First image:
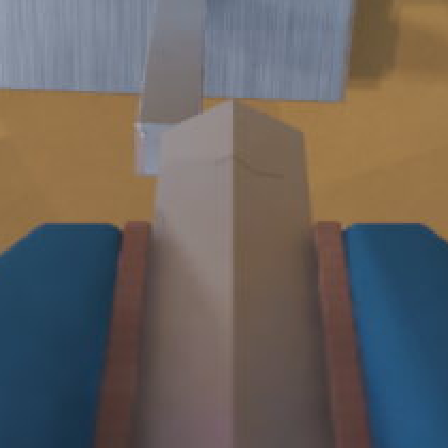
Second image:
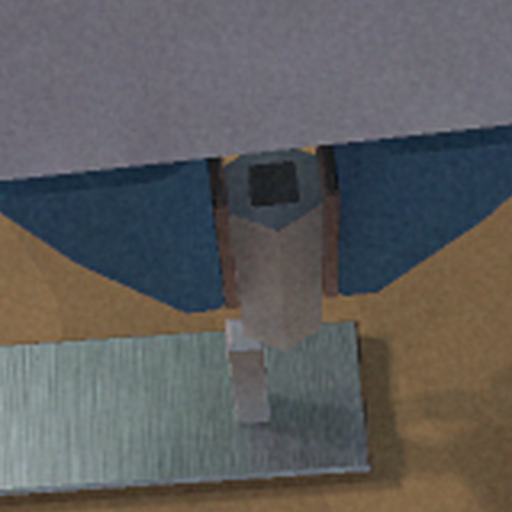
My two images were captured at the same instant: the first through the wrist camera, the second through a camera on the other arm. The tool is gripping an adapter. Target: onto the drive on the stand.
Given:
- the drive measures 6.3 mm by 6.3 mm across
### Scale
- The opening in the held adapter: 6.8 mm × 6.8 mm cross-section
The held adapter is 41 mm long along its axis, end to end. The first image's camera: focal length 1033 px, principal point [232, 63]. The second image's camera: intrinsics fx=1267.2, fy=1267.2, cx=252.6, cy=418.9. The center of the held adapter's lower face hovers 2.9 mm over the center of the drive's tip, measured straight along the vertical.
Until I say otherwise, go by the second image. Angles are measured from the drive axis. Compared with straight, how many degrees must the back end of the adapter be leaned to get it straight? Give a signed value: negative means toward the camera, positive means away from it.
+2°

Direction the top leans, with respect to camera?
Toward the camera.

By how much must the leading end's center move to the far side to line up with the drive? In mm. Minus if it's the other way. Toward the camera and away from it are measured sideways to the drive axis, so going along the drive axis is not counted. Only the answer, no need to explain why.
-1

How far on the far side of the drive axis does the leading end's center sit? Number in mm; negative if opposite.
1

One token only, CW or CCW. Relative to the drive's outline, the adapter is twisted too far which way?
CCW

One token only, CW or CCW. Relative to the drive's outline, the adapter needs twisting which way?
CW

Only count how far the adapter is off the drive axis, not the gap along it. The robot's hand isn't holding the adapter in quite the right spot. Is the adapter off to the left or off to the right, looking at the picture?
It's off to the right.

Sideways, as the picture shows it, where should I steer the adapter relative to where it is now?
Further left
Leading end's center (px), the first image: [232, 162]
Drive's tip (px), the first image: [167, 156]
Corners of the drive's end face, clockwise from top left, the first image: [140, 133], [194, 135], [193, 179], [140, 177]
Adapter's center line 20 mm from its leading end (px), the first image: [232, 317]
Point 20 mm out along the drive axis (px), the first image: [153, 297]
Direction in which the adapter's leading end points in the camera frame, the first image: [0.00, -0.53, 0.85]
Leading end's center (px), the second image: [280, 312]
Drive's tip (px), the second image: [244, 331]
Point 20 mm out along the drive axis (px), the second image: [237, 272]
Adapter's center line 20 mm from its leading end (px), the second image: [277, 255]
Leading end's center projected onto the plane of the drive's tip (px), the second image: [280, 320]
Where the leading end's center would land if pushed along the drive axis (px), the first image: [232, 145]
